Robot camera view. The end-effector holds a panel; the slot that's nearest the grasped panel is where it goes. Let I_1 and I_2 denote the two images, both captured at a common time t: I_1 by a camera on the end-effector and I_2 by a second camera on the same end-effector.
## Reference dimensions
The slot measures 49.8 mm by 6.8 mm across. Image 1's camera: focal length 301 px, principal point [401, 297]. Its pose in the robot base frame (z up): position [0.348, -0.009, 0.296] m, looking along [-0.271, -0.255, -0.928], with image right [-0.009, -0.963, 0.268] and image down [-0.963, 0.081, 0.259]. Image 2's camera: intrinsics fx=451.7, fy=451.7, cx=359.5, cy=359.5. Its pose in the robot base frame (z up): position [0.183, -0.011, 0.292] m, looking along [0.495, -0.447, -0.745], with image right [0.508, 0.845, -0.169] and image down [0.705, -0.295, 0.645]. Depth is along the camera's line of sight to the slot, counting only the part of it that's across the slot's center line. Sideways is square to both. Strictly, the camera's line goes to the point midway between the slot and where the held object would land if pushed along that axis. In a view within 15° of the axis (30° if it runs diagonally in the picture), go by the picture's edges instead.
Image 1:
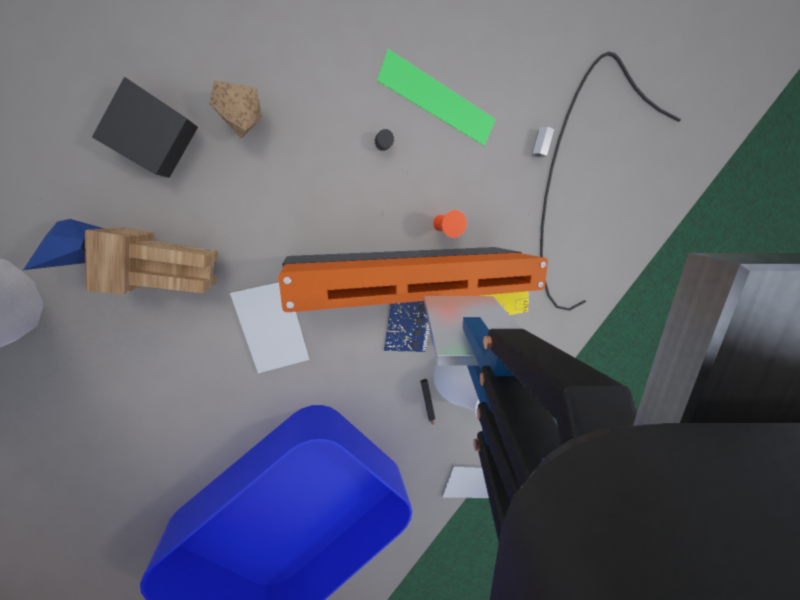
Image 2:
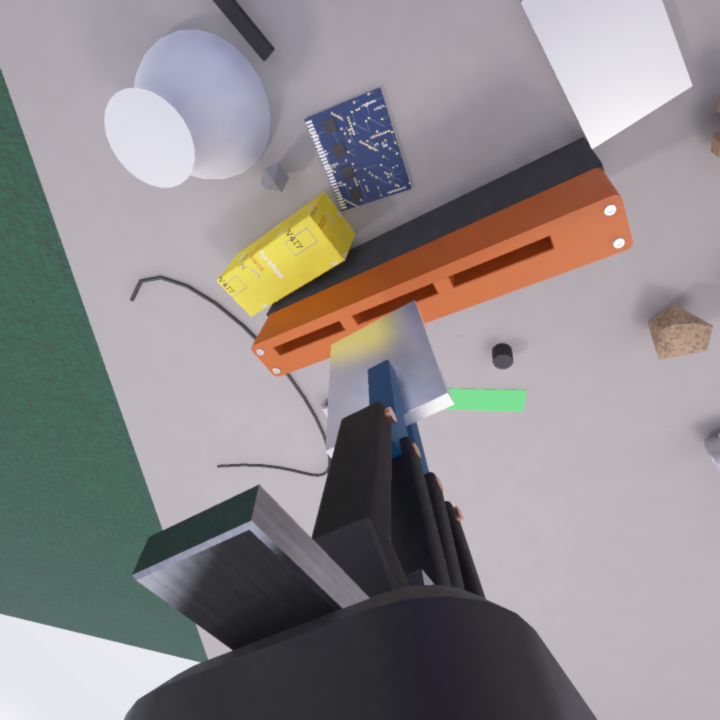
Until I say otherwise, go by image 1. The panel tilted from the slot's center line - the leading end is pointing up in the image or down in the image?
up

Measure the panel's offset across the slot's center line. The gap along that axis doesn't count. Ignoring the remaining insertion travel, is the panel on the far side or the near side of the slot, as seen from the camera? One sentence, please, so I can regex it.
It is on the far side.

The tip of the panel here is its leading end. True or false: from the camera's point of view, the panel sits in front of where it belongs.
False

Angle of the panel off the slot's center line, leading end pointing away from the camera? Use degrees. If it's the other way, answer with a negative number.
11
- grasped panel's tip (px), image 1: [458, 299]
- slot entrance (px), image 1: [438, 286]
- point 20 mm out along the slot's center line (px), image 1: [449, 292]
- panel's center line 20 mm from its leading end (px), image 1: [463, 309]
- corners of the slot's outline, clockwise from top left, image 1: [407, 284], [468, 280], [467, 288], [407, 293]
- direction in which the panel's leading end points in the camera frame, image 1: [0.00, -0.33, 0.94]
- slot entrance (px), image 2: [393, 305]
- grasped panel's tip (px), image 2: [374, 327]
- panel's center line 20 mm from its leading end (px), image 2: [376, 345]
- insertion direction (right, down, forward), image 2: [0.17, -0.65, 0.75]
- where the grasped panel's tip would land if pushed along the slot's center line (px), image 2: [380, 302]
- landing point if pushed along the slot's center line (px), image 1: [445, 291]

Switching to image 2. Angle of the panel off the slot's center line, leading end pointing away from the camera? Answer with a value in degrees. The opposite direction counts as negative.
13
